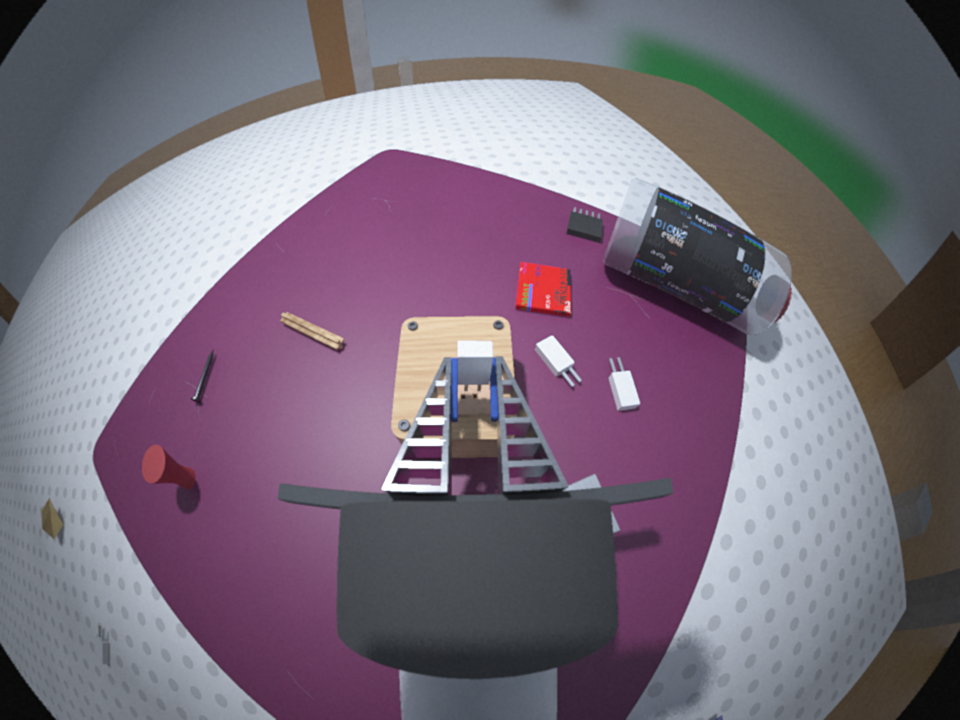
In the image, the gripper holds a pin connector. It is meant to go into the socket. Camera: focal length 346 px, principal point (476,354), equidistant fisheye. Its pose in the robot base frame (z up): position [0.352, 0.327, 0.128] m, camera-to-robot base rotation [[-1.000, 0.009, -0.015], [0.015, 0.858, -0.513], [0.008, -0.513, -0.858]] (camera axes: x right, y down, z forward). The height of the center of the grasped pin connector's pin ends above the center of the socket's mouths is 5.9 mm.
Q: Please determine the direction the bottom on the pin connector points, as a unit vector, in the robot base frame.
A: [0.03, 0.02, -1.00]
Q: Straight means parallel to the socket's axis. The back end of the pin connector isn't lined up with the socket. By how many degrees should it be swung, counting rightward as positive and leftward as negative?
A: -2°
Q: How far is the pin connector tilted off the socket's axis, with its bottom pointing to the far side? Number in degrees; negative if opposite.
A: -1
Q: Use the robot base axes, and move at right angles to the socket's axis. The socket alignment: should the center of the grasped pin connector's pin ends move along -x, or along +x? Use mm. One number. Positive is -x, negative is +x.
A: -1.4
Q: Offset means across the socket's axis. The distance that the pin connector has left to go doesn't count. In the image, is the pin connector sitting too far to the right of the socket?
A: Yes
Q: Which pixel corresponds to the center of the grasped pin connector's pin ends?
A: (472,389)
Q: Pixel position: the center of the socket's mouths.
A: (469,396)
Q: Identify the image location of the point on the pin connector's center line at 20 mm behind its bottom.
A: (474,364)
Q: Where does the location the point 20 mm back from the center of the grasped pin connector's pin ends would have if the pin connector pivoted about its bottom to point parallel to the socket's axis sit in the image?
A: (472,365)
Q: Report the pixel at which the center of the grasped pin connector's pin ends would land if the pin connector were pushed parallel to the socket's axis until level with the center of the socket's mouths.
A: (472,395)
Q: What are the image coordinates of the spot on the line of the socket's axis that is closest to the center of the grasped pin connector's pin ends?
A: (468,390)
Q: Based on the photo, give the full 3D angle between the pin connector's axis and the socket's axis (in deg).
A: 2
